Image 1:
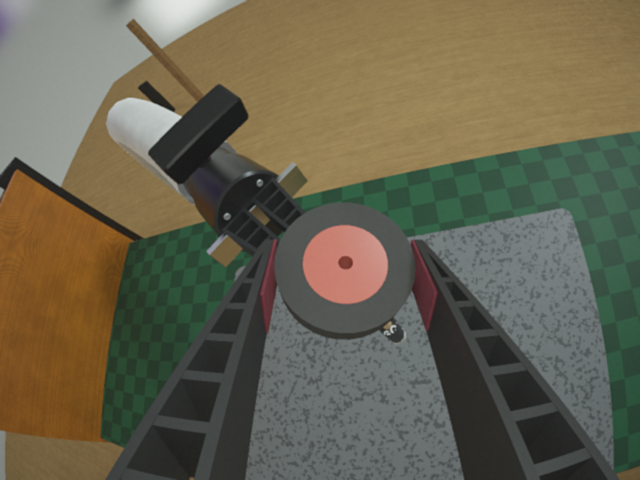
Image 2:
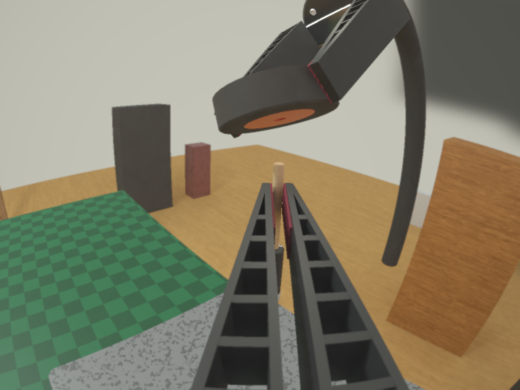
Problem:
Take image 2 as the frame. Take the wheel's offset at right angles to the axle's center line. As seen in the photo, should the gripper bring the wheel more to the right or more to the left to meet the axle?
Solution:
It should bring it more to the right.
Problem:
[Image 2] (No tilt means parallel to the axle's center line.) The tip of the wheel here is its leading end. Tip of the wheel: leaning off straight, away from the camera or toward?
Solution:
Toward
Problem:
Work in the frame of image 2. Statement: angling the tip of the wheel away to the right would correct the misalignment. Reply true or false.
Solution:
false
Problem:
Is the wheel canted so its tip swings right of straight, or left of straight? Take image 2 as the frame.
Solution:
Right
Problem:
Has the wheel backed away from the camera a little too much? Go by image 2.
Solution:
No
